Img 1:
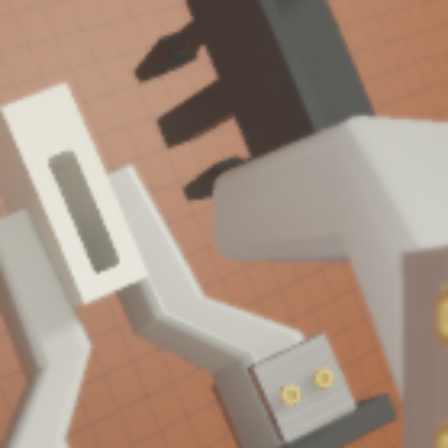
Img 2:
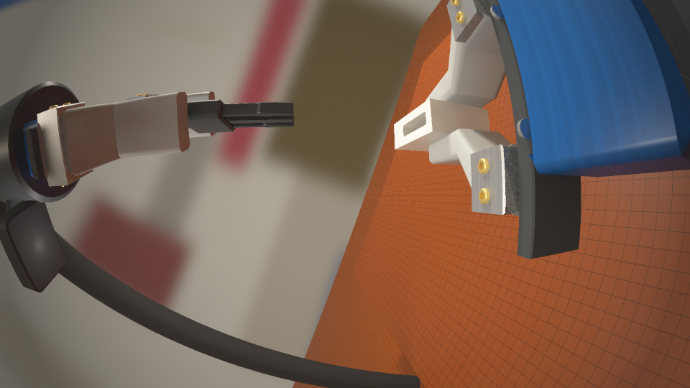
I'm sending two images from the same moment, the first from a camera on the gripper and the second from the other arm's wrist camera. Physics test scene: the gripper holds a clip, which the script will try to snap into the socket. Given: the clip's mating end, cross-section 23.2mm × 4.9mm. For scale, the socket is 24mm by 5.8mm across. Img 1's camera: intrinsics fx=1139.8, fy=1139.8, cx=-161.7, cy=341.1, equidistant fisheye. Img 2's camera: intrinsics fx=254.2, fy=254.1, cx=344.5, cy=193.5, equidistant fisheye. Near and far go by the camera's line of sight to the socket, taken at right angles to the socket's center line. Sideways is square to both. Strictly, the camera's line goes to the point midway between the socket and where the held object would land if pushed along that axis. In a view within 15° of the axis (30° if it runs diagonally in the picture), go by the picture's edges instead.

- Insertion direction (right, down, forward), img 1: [-0.03, 0.01, 1.00]
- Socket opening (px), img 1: (84, 211)
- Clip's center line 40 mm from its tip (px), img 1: (284, 63)

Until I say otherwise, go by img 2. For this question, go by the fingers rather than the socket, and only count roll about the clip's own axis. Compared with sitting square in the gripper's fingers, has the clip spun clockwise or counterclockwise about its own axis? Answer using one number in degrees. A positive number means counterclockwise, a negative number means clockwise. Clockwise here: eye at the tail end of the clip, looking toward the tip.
+21.5
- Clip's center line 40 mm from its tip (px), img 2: (205, 118)
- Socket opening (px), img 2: (413, 125)
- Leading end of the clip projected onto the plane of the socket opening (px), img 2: (409, 122)
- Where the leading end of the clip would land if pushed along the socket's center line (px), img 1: (87, 183)

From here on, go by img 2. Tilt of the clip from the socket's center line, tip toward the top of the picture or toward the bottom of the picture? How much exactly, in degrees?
0.0°
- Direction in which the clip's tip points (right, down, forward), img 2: [0.98, 0.00, 0.18]
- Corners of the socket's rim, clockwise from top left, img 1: (45, 158), (72, 147), (121, 264), (95, 275)

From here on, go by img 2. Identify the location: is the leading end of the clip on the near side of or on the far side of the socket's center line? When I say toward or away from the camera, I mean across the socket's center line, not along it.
Far side

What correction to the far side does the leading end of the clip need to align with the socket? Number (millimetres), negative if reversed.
-5.3
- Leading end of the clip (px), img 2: (293, 115)
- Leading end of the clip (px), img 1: (175, 129)
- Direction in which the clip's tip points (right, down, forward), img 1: [-0.03, 0.01, 1.00]
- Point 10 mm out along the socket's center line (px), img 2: (393, 123)

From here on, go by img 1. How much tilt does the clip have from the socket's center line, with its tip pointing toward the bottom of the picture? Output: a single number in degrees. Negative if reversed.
0.0
